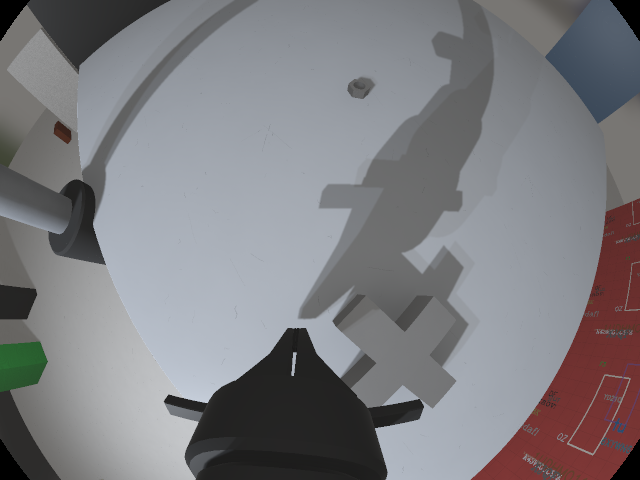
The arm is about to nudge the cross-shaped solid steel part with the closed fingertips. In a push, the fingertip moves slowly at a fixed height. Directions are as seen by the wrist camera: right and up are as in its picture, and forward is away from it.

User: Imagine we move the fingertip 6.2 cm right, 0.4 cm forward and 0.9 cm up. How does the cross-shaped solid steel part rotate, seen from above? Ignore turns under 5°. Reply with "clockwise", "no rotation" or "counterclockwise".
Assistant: clockwise

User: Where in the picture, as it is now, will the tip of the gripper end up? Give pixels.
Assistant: (385, 314)

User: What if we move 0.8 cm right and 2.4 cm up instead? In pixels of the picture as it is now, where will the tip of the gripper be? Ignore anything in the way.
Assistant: (308, 298)

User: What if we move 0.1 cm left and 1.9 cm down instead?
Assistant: (296, 354)
